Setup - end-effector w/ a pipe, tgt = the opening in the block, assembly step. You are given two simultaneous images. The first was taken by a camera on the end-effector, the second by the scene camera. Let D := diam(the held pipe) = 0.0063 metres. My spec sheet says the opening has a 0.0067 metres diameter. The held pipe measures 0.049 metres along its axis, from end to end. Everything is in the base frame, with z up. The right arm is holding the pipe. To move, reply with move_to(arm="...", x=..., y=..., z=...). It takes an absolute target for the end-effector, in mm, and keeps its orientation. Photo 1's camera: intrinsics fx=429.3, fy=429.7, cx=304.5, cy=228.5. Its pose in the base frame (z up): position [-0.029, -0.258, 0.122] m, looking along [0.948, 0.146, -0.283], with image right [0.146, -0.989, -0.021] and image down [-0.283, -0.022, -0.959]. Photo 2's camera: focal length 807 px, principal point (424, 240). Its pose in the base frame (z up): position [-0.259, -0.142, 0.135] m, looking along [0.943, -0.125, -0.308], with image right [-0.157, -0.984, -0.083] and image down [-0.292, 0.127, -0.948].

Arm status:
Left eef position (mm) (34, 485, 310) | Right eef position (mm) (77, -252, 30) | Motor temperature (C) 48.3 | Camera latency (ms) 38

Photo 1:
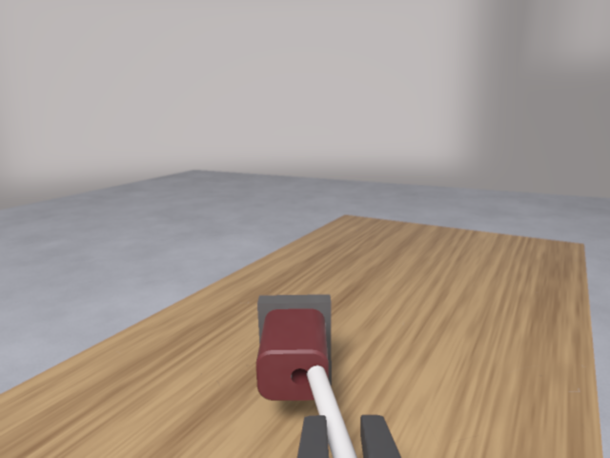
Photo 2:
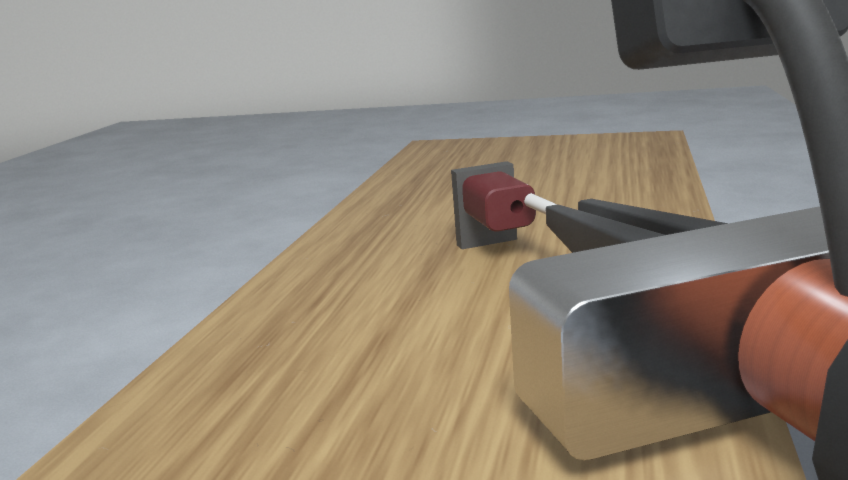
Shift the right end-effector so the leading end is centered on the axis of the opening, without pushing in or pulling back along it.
move_to(arm="right", x=76, y=-246, z=27)
